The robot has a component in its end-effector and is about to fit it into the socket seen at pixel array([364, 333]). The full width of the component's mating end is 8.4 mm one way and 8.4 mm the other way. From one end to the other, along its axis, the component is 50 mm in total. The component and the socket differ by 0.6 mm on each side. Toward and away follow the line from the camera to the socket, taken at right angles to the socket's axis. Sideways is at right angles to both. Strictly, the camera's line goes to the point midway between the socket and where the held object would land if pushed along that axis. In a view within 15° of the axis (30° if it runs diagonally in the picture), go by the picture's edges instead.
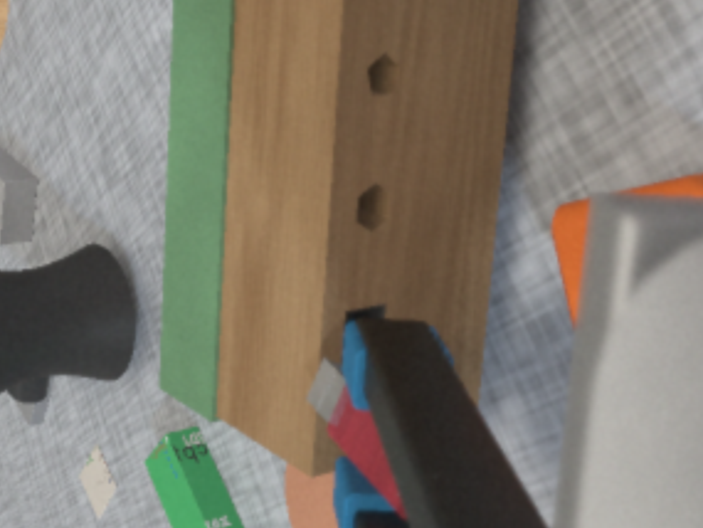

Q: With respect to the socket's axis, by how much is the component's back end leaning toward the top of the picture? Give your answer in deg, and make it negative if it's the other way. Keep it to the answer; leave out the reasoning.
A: -9

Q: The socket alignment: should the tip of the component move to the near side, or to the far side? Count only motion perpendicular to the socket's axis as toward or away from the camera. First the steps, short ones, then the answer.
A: Tip at (333, 384), socket at (364, 333)
Gap along the axis ≈ 4.5 mm
Pushed straight in, it lands at (317, 375)
Its miss has a component of 24.4 px to the near side
Scale that way ≈ 3.69 px/mm
Offset = 24.4 / 3.69 = 6.6 mm
So: Far side

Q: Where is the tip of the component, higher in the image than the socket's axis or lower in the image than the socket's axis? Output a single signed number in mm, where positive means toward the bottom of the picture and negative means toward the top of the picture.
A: 11.2

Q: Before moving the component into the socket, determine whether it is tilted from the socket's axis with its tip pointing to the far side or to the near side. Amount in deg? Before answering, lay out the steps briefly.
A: Tip at (333, 384)
10 mm back along its center line: (355, 405)
If it were straight, that would be at (371, 403)
The difference has a component of 11.0 px to the near side
At about 3.86 px/mm, that's 11.0 / 3.86 = 2.8 mm
Its back end leans asin(2.8 / 10) = 16° that way, so its tip points to the far side
So: 16° to the far side

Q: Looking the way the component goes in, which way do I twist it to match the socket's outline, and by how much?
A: Counterclockwise, 21°

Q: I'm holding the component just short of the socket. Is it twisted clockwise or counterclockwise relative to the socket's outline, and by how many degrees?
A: Clockwise, 21 degrees.

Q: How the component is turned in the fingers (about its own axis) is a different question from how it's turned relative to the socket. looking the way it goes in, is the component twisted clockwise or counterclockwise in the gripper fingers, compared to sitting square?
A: clockwise

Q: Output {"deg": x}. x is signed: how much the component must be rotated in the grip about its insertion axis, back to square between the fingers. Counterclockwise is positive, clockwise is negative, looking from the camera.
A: {"deg": 21}

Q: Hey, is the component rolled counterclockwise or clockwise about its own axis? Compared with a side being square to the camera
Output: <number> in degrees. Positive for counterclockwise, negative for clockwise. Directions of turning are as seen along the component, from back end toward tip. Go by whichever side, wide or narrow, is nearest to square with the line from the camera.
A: 24

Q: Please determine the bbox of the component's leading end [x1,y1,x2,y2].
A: [306, 358, 360, 409]

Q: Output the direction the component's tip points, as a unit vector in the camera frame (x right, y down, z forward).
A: [-0.22, -0.19, 0.96]
